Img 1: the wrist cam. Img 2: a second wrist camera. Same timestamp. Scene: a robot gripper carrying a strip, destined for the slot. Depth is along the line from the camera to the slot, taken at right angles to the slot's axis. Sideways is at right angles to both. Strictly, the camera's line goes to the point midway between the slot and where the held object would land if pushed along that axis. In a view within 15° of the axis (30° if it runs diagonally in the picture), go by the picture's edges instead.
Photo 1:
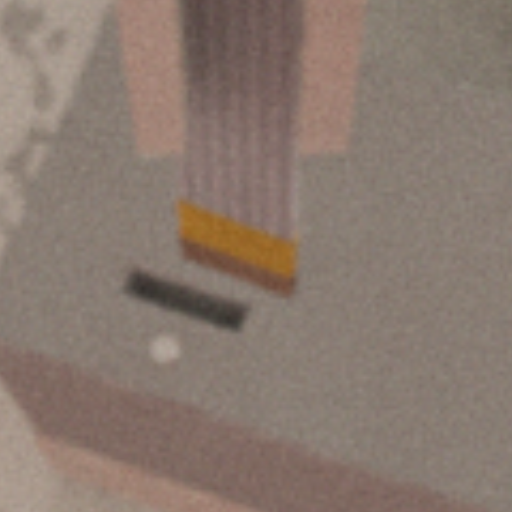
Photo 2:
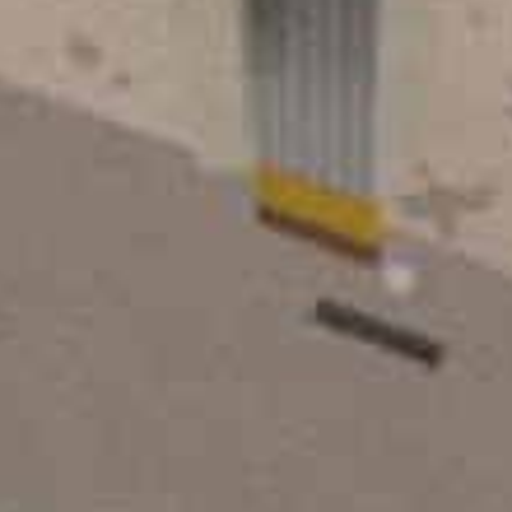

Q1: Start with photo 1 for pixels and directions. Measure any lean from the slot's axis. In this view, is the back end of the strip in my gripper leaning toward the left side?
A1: No
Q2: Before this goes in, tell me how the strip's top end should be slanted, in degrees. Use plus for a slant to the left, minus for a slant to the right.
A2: +7°
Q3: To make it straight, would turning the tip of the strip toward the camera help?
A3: No
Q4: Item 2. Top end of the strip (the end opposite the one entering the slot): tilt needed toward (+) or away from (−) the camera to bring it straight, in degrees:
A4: 2°
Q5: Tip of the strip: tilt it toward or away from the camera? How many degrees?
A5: Away, 2°
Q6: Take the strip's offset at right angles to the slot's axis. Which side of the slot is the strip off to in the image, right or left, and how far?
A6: Right, 4 mm
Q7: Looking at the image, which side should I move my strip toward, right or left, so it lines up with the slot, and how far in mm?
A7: Left, 4 mm
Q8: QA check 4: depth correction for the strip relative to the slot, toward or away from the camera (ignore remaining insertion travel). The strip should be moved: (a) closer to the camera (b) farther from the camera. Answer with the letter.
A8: b
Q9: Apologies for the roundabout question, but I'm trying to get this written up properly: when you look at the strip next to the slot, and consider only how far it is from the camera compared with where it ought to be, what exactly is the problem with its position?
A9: It's too close to the camera
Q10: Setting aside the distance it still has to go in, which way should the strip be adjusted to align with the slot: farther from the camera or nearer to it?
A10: Farther
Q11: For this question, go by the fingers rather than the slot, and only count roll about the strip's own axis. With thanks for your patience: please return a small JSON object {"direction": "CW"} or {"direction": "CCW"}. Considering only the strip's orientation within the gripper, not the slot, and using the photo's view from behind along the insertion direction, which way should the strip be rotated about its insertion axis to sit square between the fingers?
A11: {"direction": "CCW"}
